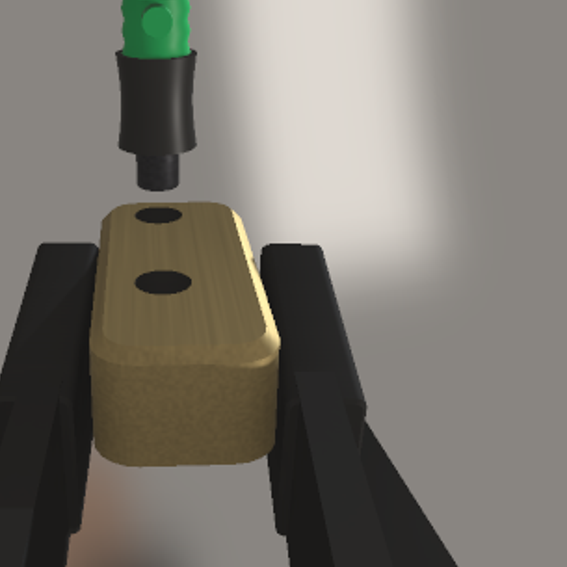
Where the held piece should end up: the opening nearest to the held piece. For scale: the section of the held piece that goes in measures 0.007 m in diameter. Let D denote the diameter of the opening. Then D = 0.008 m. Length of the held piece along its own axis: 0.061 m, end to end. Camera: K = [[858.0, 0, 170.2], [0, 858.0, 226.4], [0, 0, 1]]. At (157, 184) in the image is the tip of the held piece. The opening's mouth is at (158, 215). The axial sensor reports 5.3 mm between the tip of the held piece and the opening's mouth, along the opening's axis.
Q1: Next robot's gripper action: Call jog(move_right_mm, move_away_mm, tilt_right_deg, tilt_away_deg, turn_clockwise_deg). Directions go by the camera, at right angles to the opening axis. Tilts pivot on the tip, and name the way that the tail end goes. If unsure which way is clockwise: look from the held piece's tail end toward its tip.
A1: jog(0.0, 0.0, 0, 0, 0)
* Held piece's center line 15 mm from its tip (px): (156, 94)
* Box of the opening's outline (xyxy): [134, 206, 182, 223]
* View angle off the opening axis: 69°
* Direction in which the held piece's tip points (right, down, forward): [0.01, 0.93, 0.36]
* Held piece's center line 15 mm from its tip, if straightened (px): (156, 94)
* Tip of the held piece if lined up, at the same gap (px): (158, 184)
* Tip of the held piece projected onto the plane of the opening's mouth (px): (158, 215)
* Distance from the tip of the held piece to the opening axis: 0.0 mm
